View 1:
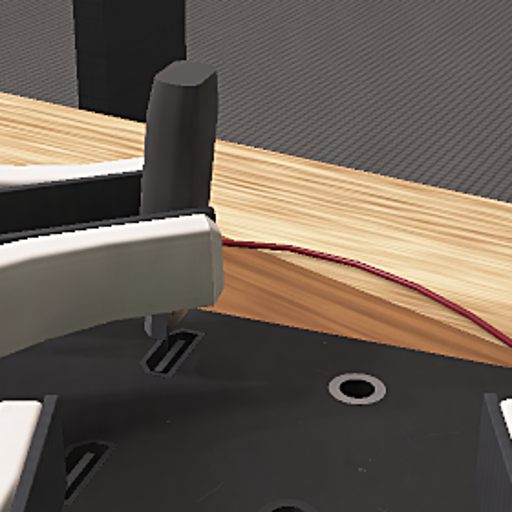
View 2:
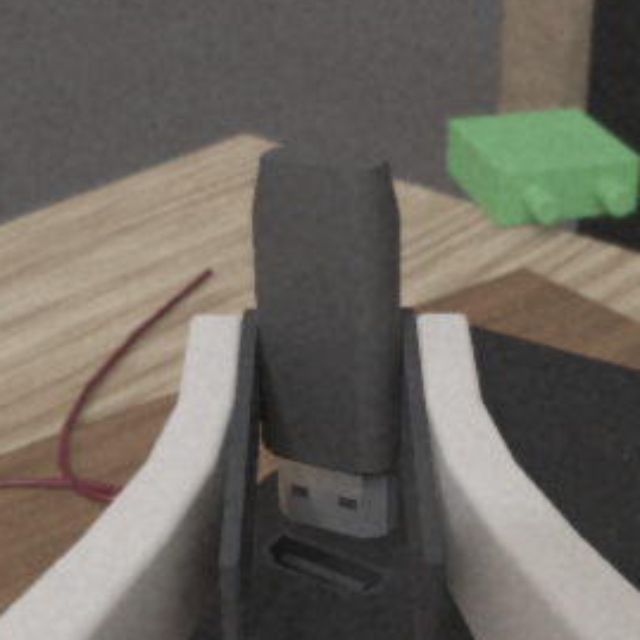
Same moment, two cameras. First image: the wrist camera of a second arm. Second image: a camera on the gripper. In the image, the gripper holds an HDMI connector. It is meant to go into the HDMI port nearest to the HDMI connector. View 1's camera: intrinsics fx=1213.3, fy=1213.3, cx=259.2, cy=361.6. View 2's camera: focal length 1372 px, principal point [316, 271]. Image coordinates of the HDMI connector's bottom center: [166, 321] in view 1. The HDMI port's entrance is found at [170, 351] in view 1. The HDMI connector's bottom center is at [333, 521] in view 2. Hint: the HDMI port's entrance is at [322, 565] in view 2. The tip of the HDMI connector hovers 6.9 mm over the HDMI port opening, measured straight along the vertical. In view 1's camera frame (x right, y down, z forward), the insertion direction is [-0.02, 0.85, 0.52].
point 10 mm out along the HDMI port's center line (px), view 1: [168, 301]
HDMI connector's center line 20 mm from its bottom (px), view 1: [175, 213]
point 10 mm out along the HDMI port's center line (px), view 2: [321, 495]
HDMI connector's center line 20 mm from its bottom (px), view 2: [329, 361]
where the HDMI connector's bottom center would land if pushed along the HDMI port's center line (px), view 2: [334, 569]
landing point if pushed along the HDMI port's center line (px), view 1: [167, 355]
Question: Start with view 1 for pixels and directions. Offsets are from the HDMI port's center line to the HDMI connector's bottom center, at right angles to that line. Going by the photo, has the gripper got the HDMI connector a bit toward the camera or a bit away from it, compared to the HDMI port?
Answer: A bit toward the camera, 2 mm.
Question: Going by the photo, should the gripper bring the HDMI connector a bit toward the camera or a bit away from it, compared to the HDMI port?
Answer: A bit away from the camera, 2 mm.
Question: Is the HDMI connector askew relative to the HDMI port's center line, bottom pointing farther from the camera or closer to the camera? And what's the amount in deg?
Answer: 1.7° closer
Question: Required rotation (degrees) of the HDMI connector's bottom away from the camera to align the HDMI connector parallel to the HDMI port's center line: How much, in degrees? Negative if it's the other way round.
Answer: +1.7
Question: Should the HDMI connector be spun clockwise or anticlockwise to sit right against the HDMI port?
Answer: clockwise
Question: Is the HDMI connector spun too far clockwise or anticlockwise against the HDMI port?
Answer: anticlockwise
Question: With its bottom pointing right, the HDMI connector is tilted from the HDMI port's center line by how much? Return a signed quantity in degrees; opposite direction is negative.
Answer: -5.3
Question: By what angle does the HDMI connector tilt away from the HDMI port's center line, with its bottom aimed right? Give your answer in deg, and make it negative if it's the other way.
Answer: -5.3
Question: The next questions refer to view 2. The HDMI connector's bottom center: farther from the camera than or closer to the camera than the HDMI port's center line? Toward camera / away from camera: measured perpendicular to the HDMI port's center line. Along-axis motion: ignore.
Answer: closer
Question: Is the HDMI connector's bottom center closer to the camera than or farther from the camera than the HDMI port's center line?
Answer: closer
